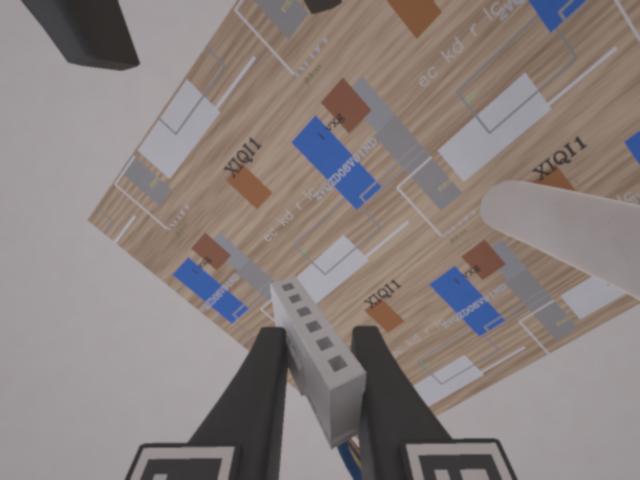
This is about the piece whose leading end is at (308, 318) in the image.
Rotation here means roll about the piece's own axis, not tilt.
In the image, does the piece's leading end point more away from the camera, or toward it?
Toward

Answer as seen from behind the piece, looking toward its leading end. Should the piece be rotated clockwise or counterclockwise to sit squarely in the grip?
Counterclockwise
